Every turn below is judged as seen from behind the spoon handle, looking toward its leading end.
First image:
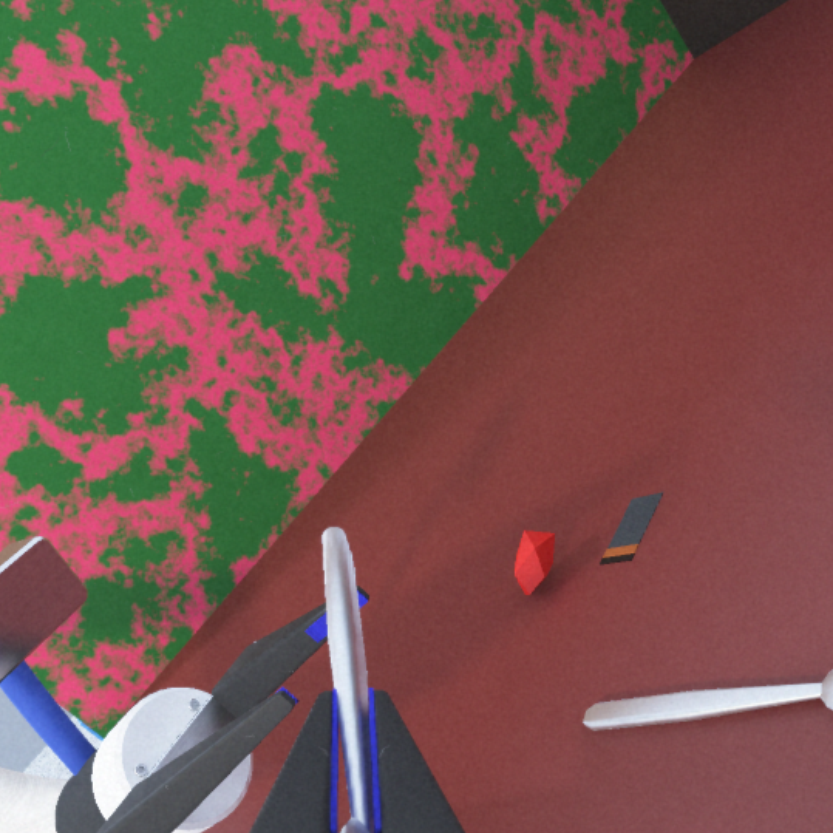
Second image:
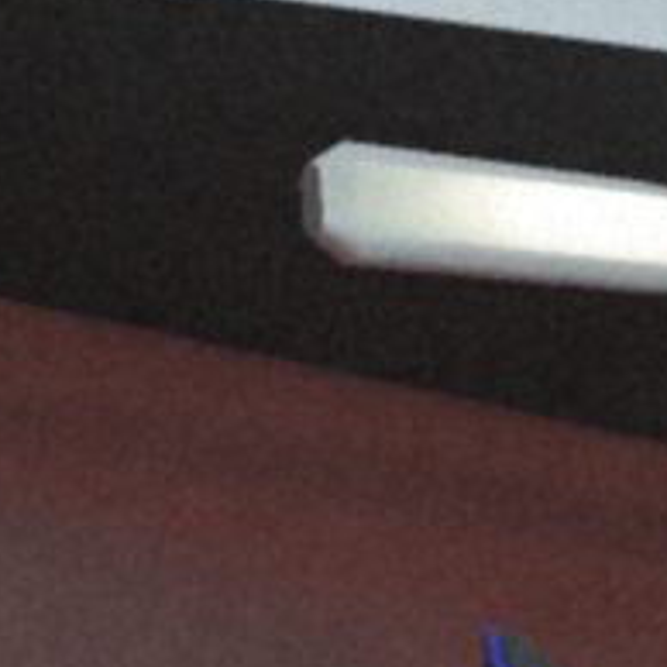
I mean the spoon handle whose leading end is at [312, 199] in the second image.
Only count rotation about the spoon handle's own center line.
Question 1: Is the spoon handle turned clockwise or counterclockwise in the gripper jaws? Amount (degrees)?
counterclockwise, 15°
